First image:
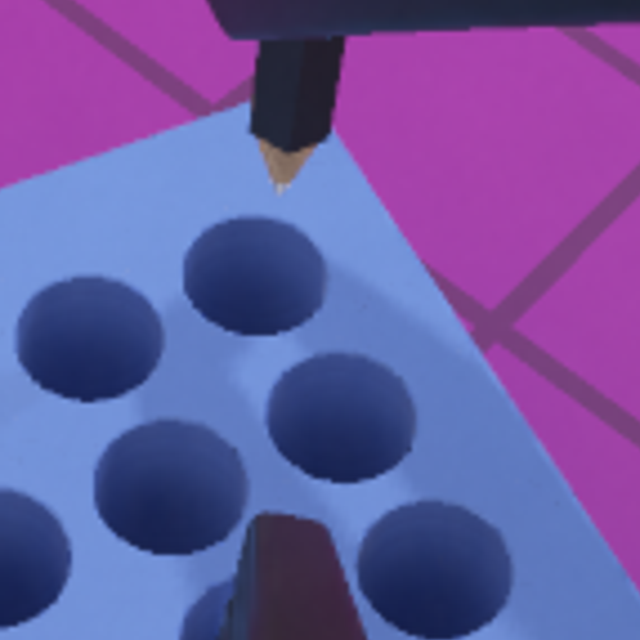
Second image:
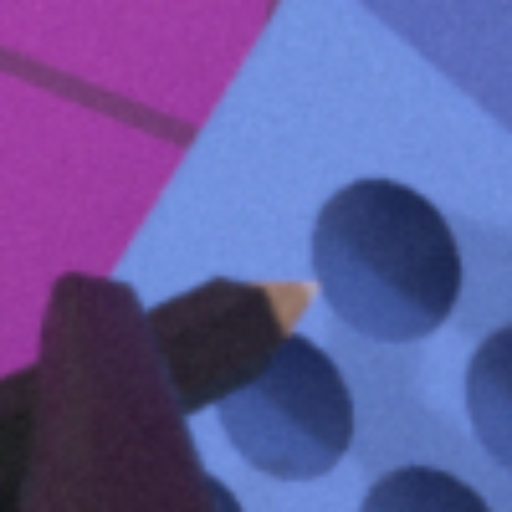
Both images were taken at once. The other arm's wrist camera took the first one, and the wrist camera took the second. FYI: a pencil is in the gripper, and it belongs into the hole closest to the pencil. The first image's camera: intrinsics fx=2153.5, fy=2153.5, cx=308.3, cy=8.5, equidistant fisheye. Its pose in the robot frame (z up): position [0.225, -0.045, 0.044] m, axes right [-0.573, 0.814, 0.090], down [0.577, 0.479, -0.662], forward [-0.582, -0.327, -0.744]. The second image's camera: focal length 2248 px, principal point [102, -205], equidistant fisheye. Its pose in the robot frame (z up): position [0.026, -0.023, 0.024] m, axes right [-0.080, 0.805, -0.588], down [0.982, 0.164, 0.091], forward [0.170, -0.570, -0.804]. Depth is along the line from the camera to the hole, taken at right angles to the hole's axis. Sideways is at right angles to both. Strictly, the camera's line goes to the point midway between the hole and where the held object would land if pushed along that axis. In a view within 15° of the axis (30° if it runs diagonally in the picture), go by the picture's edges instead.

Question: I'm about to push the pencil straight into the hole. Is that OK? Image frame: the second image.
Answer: Yes. It's lined up and straight, so guide it straight in.
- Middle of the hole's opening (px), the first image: [255, 273]
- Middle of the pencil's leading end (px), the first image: [279, 191]
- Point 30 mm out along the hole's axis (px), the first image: [275, 108]
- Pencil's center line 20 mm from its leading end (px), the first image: [296, 74]
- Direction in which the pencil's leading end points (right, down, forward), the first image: [-0.10, 0.66, 0.74]
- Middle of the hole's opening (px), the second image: [383, 262]
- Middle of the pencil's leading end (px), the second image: [314, 286]
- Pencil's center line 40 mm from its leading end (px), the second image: [48, 423]
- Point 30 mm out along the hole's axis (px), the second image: [211, 353]
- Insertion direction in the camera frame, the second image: [0.59, -0.09, 0.80]
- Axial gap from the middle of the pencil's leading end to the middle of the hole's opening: 14.4 mm
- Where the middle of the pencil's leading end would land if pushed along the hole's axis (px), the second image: [391, 246]
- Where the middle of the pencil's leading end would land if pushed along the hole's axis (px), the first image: [269, 266]
